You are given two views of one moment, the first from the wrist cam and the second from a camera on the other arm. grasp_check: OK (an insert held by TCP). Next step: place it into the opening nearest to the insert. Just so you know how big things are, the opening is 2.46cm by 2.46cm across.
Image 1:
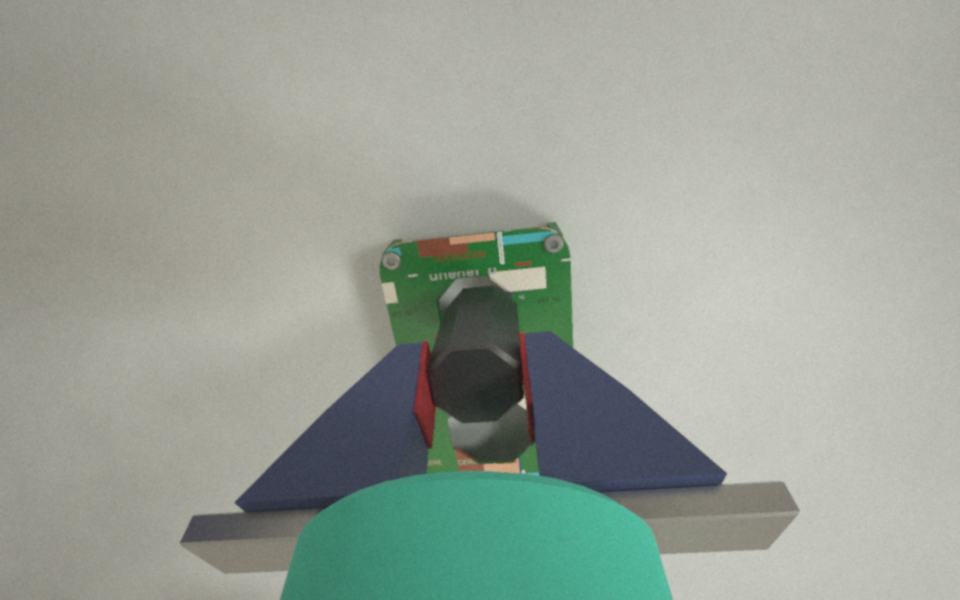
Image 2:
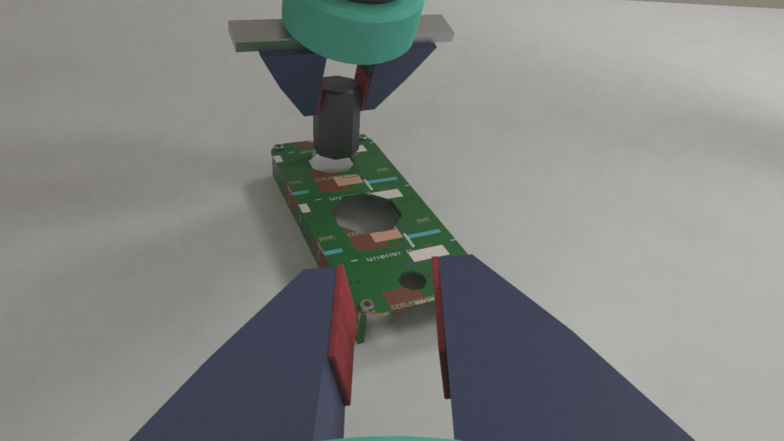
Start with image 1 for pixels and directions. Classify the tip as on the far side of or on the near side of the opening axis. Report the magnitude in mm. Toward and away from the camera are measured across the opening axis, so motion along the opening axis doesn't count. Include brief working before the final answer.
Image 1: tip at [482, 318], opening at [475, 310]
Image 2: tip at [336, 150], opening at [331, 160]
Let g be the gap along the axis, d the offset away from image 1's camera, and s the offset to the right in image 1
s ≈ 2.7 mm
In image 1 it looks 2.5 mm out along the axis: 0.43 g + 0.9 d - 0.02 s = 2.5
In image 2 it looks 6.4 mm out along the axis: 0.87 g - 0.49 d + 0.08 s = 6.4
Solving: g = 6.9 mm, d = -0.4 mm
Final answer: 0.4 mm to the near side

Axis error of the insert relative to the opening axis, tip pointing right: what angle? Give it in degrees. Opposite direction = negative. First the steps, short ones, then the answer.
Tip at [482, 318]
30 mm back along its center line: [477, 365]
If it were straight, that would be at [480, 367]
The difference has a component of 2.9 px left
At about 3.66 px/mm, that's 2.9 / 3.66 = 0.8 mm
Its rear end leans asin(0.8 / 30) = 2° that way, so its tip points right
Final answer: 2

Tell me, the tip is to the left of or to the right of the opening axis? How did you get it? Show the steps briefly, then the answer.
Tip at [482, 318], opening at [475, 310]
Gap along the axis ≈ 6.8 mm
Pushed straight in, it lands at [483, 310]
Its miss has a component of 7.6 px right
Scale that way ≈ 2.84 px/mm
Offset = 7.6 / 2.84 = 2.7 mm
Final answer: right

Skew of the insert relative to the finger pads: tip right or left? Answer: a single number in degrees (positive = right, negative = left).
1

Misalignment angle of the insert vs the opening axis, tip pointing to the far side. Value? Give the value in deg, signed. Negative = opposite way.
1
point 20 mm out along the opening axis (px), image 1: [472, 338]
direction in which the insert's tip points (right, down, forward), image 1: [0.06, -0.40, 0.91]
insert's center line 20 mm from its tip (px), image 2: [336, 118]
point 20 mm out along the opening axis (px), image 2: [332, 129]
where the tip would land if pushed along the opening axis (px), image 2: [335, 160]

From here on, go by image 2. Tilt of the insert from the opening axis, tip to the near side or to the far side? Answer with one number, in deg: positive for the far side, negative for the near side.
-1
